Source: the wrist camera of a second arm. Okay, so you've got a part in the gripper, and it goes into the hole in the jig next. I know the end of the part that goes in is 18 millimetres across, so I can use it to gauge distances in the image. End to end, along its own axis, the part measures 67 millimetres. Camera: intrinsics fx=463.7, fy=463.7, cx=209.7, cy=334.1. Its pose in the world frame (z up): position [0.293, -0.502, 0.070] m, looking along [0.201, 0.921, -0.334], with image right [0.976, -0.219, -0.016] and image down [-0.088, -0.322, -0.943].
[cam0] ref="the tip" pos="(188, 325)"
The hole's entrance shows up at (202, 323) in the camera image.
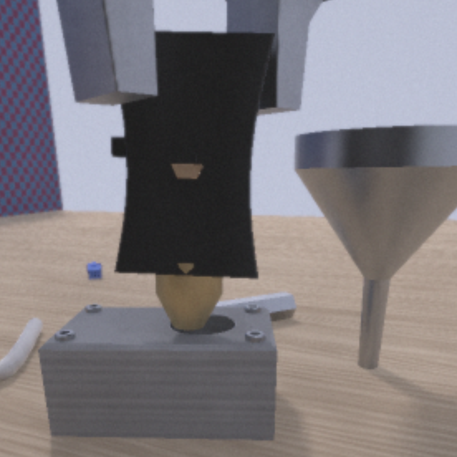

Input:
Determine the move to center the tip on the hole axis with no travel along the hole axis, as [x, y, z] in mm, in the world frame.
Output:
[5.6, 8.0, 0.0]
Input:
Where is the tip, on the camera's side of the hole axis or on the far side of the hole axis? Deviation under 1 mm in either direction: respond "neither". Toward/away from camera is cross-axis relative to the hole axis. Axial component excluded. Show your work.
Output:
Tip at (188, 325), hole at (202, 323)
Gap along the axis ≈ 2.5 mm
Pushed straight in, it lands at (188, 333)
Its miss has a component of 9.9 px towards the camera
Scale that way ≈ 1.12 px/mm
Offset = 9.9 / 1.12 = 8.8 mm
Answer: Camera's side
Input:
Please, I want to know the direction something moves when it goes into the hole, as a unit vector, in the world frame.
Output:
[0.00, 0.00, -1.00]
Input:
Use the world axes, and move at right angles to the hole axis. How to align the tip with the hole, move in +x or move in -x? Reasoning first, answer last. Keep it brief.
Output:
Move right ≈ 4.0 mm, along [0.98, -0.18, 0.00]
Move away from the camera ≈ 8.9 mm, along [0.18, 0.98, 0.00]
x: 4.0 × 0.98 + 8.9 × 0.18 = 5.5 mm
Answer: +x
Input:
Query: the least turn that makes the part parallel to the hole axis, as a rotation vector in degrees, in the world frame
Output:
[0, -3, 0]
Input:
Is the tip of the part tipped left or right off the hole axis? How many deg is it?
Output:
Left, 3 deg
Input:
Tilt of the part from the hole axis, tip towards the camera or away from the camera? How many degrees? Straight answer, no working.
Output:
0 deg
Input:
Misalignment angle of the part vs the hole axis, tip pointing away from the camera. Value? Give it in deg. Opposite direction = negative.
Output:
0
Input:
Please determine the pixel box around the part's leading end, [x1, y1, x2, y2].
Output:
[172, 320, 204, 330]
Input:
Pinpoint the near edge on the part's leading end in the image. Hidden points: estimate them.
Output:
(188, 330)
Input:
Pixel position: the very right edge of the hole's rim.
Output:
(235, 322)
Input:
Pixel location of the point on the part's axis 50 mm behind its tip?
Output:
(191, 126)
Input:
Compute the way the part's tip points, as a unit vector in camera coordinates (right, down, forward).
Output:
[-0.03, 0.94, 0.33]
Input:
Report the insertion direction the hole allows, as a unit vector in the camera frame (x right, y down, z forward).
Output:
[0.02, 0.94, 0.33]
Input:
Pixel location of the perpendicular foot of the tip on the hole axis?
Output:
(202, 315)
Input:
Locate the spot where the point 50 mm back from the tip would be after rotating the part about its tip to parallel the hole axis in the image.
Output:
(181, 126)
